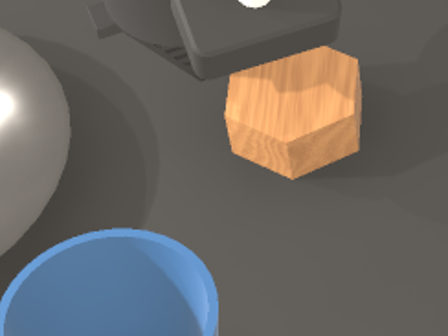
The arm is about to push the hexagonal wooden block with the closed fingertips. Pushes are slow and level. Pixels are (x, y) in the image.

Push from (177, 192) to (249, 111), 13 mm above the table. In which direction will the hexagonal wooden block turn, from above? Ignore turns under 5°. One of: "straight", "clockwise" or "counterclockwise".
clockwise
